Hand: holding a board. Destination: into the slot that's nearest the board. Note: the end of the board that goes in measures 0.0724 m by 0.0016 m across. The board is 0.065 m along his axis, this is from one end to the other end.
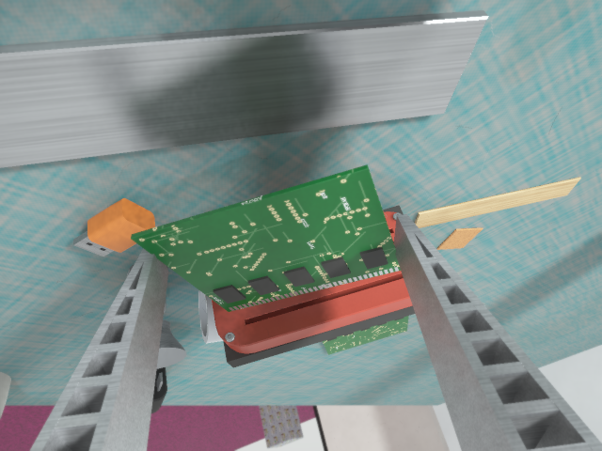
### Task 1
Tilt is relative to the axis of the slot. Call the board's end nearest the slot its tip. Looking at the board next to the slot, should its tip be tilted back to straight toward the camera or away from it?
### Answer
Its tip should be tilted back away from the camera.
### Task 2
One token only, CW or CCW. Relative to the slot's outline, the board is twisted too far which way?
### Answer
CW
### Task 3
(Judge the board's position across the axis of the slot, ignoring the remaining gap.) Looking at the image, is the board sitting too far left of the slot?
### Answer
Yes
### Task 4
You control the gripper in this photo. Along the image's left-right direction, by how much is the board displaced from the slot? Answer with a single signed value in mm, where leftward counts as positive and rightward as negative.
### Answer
+5.5 mm
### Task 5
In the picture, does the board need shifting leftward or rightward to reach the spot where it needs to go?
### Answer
It needs shifting rightward.
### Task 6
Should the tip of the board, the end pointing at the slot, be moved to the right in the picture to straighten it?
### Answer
No
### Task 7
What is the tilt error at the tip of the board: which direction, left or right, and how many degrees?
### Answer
Right, 10°
